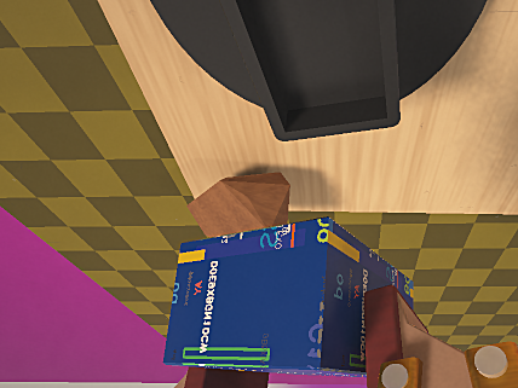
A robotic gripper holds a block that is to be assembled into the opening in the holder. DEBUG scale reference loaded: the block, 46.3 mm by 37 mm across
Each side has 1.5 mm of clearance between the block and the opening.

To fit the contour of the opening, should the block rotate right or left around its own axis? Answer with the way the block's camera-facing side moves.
Right
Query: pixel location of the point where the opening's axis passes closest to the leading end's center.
[310, 262]
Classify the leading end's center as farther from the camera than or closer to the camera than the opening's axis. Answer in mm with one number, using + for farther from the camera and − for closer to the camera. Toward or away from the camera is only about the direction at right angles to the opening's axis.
0
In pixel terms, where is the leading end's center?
[310, 263]
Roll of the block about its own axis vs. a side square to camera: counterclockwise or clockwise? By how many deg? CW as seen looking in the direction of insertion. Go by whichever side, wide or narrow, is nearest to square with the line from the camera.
33° counterclockwise
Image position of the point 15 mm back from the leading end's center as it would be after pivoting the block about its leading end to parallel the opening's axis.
[307, 320]
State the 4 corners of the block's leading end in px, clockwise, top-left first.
[184, 242], [328, 216], [411, 280], [300, 289]
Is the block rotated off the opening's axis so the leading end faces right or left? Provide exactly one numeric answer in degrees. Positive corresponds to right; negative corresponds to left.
1
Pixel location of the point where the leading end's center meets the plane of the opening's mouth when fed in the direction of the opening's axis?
[321, 65]
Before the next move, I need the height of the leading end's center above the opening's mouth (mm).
76
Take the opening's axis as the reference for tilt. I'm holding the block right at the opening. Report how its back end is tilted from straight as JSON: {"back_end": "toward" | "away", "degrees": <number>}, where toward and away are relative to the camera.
{"back_end": "away", "degrees": 14}
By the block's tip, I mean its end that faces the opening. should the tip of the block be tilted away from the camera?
yes
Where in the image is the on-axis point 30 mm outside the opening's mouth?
[317, 129]
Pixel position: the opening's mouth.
[321, 65]
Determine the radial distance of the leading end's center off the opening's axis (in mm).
0
